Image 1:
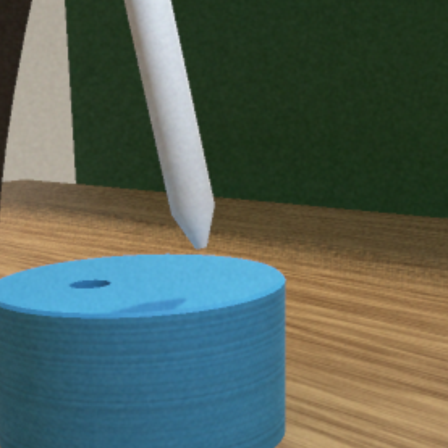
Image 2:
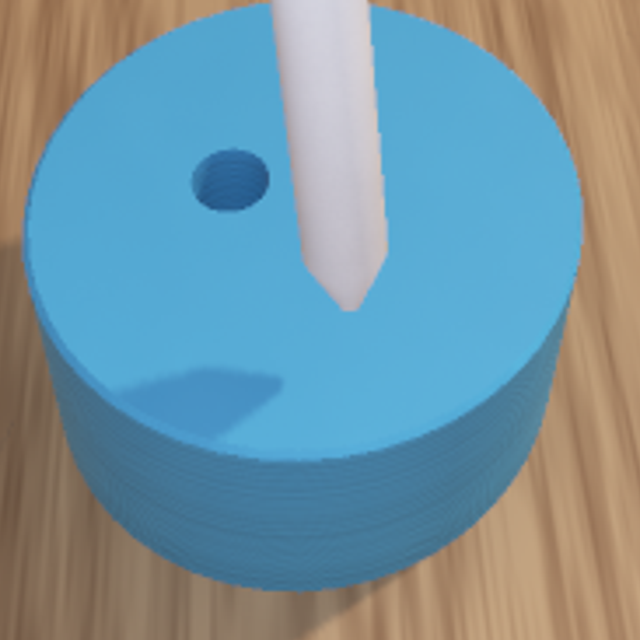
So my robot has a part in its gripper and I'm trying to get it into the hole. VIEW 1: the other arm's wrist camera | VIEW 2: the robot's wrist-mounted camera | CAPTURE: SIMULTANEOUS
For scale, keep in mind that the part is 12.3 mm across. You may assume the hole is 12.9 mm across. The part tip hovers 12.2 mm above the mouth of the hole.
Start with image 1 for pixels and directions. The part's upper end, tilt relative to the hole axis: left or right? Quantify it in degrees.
Left, 10°
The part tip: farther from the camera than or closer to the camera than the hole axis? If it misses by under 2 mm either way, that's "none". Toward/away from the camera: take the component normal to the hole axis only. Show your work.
Image 1: bottom at (201, 248), hole at (89, 284)
Image 2: bottom at (350, 304), hole at (230, 180)
Let g be the gap along the axis, d the offset away from image 1's camera, and s the offset to the right in image 1
s ≈ 33.0 mm
In image 1 it looks 8.3 mm out along the axis: 0.98 g + 0.2 d - 0.01 s = 8.3
In image 2 it looks 16.1 mm across the axis (right is positive): 0.6 d + 0.8 s = 16.1
Solving: g = 12.3 mm, d = -17.2 mm
Answer: Closer
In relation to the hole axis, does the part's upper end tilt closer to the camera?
No
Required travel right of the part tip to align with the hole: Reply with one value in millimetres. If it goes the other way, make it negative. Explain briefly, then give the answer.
Bottom at (201, 248), hole at (89, 284)
Gap along the axis ≈ 12.2 mm
Pushed straight in, it lands at (202, 290)
Its miss has a component of 112.2 px right
Scale that way ≈ 3.4 px/mm
Offset = 112.2 / 3.4 = 33.0 mm
Answer: -33.0
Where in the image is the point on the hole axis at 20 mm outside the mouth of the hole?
(86, 219)
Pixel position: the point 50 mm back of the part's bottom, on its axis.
(162, 71)
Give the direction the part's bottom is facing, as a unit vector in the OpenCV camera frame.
[0.23, 0.97, 0.12]
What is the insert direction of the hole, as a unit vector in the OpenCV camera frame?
[0.07, 0.96, 0.26]
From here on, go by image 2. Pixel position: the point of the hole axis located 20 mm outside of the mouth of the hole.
(225, 103)
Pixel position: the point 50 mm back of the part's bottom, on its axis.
(322, 33)
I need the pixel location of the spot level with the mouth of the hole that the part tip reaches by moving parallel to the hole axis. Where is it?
(349, 347)
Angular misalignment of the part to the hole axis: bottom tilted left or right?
Right
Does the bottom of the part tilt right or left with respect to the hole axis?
Right
